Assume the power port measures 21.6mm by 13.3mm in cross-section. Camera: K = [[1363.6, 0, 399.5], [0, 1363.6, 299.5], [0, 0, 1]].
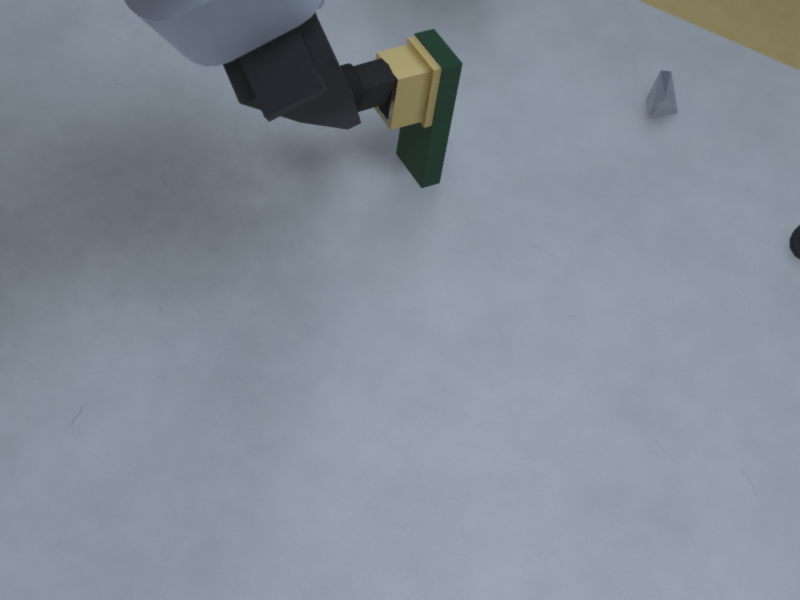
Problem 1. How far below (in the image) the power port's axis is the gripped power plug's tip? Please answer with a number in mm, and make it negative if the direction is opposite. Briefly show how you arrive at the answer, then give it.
Leading end at (384, 79), power port at (383, 91)
Gap along the axis ≈ 0.7 mm
Pushed straight in, it lands at (385, 79)
Its miss has a component of 11.3 px up in the image
Scale that way ≈ 2.38 px/mm
Offset = 11.3 / 2.38 = 4.7 mm
=> -4.7
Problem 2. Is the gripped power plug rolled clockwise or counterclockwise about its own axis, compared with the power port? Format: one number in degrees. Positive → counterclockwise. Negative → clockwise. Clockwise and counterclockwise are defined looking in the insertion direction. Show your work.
Across its leading end, its midline runs from (378, 66) to (390, 92)
Matched to the power port, that would run from (377, 70) to (391, 88)
So it's rolled about 22° clockwise
=> -22
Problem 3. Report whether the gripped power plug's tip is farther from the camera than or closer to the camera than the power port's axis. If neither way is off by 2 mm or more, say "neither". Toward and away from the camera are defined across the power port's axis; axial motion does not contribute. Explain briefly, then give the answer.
Leading end at (384, 79), power port at (383, 91)
Gap along the axis ≈ 0.7 mm
Pushed straight in, it lands at (385, 79)
Its miss has a component of 4.9 px closer to the camera
Scale that way ≈ 1.0 px/mm
Offset = 4.9 / 1.0 = 4.9 mm
=> closer
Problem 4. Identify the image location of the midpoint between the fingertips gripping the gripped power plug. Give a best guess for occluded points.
(342, 98)
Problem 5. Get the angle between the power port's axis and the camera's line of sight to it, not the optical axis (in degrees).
65°
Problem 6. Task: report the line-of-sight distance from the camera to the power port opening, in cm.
59.0 cm
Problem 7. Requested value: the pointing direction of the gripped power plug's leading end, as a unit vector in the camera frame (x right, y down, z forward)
[0.88, -0.31, 0.36]
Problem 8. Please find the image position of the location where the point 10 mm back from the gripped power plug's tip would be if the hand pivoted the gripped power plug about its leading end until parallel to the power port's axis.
(363, 84)
